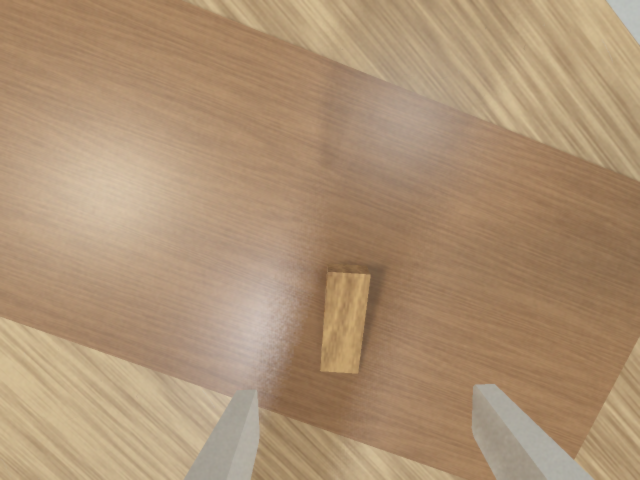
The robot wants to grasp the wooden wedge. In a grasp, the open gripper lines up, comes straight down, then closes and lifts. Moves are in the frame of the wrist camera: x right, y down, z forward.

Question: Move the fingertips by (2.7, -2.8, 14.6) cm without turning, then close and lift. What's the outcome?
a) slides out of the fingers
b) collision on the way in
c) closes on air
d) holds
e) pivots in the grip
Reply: b

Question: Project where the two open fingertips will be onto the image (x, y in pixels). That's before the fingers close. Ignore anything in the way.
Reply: (335, 273) and (432, 270)

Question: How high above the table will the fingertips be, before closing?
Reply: 1.3 cm

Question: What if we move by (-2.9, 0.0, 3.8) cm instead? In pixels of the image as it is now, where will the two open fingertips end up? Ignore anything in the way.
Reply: (195, 371) and (357, 367)

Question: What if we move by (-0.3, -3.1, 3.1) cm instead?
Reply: (263, 290) and (433, 286)

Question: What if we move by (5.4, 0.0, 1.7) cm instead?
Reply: (432, 391) and (620, 386)
